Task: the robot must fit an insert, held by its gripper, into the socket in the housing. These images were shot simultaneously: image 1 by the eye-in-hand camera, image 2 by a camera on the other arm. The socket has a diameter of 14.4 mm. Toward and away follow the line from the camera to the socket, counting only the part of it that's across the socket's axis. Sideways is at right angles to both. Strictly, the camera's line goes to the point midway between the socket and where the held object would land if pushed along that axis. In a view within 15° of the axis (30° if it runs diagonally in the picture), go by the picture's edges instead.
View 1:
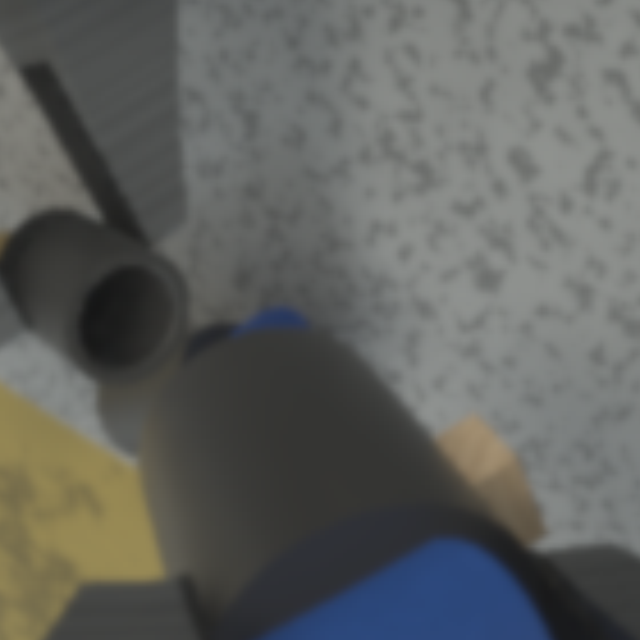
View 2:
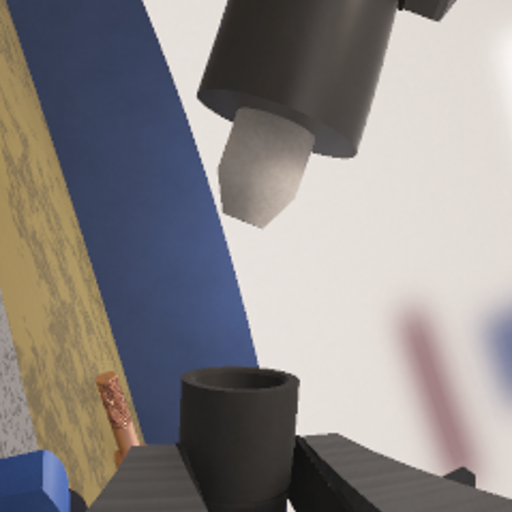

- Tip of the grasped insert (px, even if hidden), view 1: (234, 388)
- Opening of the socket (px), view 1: (129, 319)
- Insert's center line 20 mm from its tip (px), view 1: (277, 468)
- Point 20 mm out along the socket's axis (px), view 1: (212, 373)
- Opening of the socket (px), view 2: (240, 377)
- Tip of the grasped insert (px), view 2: (242, 221)
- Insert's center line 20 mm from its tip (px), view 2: (283, 103)
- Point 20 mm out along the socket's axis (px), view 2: (242, 250)
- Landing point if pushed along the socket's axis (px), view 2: (240, 377)
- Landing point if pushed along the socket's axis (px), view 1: (129, 319)

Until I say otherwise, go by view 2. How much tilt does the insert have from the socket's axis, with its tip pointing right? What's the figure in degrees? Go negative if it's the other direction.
-22

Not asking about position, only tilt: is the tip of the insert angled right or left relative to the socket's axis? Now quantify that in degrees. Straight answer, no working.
22° left

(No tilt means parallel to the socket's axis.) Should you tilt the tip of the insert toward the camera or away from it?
toward

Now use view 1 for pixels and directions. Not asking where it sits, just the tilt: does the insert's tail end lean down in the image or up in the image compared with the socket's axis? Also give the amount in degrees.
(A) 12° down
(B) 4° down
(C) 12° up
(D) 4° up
A

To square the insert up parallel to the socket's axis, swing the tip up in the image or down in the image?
Down

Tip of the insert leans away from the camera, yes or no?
Yes

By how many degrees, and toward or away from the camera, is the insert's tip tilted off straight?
19 degrees, away from the camera.
